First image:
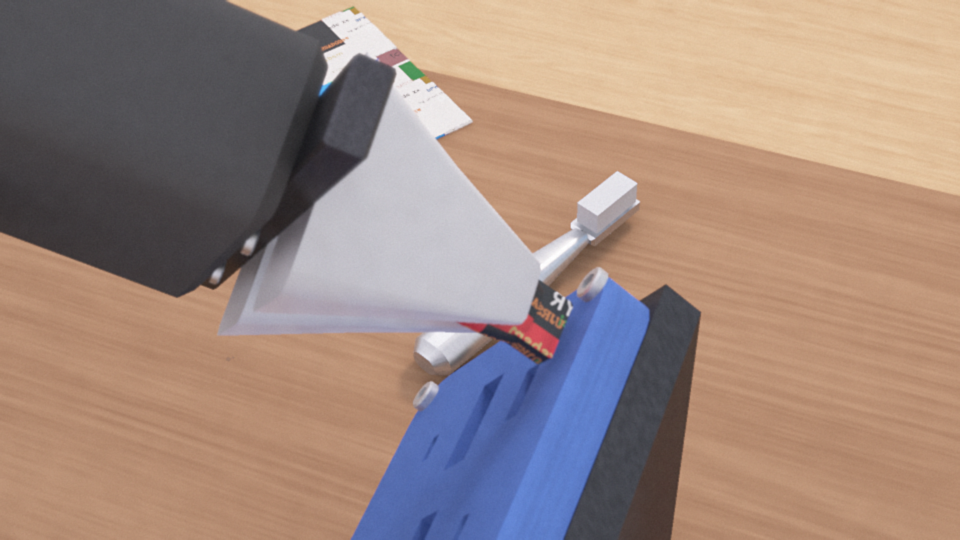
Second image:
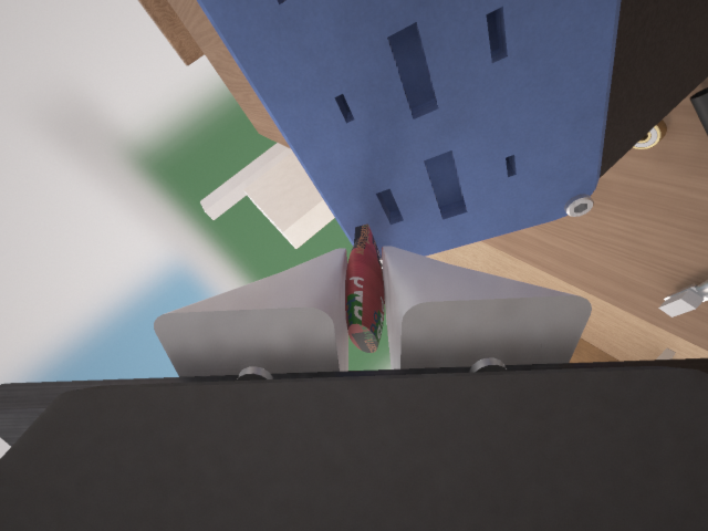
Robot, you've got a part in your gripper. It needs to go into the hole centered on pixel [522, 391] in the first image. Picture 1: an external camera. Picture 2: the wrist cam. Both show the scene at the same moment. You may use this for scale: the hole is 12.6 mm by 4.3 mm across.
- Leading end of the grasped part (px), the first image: [556, 334]
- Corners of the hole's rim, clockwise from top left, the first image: [527, 370], [540, 362], [517, 414], [504, 422]
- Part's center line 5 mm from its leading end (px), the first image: [534, 319]
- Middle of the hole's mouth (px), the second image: [390, 207]
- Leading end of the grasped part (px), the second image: [368, 239]
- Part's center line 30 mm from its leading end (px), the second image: [364, 316]
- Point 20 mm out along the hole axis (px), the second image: [394, 255]
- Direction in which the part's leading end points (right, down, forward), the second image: [0.06, -0.70, 0.71]
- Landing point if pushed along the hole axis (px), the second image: [368, 234]
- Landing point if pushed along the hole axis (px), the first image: [567, 343]

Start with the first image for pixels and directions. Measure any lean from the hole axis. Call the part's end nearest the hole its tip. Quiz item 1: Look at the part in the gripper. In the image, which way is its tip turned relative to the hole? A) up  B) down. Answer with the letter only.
A

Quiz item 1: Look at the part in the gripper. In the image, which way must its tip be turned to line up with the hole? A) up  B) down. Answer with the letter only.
B

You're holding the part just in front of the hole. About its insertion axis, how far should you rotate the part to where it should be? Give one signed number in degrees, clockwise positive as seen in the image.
-5°

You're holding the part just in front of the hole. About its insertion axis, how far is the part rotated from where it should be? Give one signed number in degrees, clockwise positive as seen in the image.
+5°

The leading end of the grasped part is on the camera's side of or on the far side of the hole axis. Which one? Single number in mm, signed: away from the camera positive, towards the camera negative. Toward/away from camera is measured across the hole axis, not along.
-4

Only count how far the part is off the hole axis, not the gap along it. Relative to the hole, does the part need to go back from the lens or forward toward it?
Back from the lens, 4 mm.

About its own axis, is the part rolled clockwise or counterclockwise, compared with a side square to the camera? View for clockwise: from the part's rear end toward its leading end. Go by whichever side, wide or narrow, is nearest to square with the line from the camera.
Counterclockwise

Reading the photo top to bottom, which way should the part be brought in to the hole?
Toward the bottom

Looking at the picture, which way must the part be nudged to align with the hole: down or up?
Down

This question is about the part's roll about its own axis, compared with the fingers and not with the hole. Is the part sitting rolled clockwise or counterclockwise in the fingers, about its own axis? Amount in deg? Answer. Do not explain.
Counterclockwise, 17 degrees
